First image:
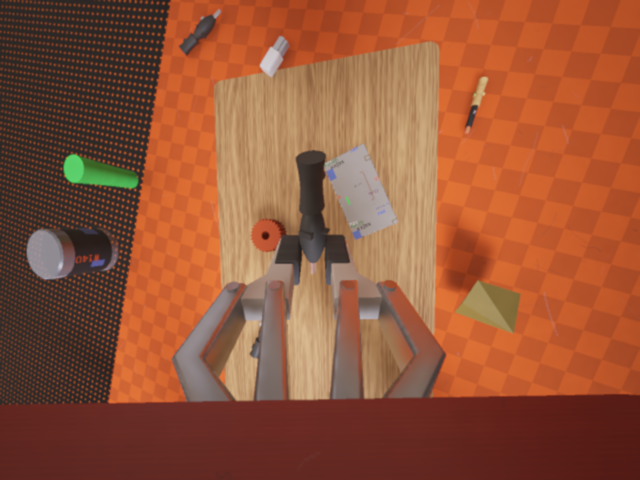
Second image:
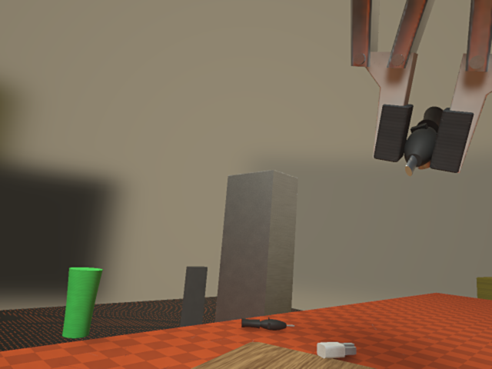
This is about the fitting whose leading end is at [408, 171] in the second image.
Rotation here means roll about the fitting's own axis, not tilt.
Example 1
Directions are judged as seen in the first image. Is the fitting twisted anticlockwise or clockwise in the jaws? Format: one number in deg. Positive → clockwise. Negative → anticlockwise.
27
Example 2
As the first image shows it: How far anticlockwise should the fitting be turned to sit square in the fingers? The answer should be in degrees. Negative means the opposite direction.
27
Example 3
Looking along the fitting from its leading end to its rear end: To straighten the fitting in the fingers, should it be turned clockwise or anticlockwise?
Clockwise
